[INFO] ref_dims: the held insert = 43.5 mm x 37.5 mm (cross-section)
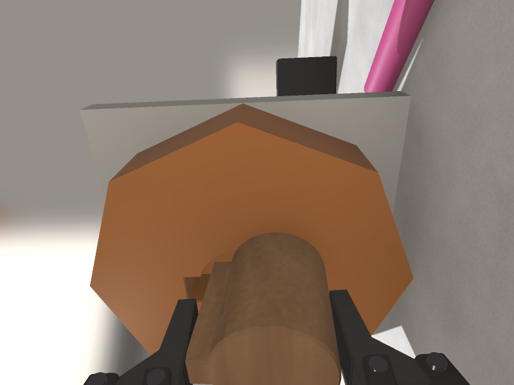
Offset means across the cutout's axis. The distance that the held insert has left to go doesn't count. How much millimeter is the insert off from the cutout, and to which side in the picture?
12.8 mm to the right
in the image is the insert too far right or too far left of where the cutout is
too far right
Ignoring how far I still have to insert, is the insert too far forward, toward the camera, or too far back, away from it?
It's too far forward.
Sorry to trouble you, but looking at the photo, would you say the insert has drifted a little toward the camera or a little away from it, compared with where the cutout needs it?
toward
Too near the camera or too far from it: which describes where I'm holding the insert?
Too near the camera.
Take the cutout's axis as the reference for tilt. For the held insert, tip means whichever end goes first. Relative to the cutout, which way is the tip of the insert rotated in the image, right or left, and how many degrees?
Right, 4 degrees
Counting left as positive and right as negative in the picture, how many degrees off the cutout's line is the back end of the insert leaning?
4°
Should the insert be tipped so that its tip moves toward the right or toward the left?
Its tip should move toward the left.
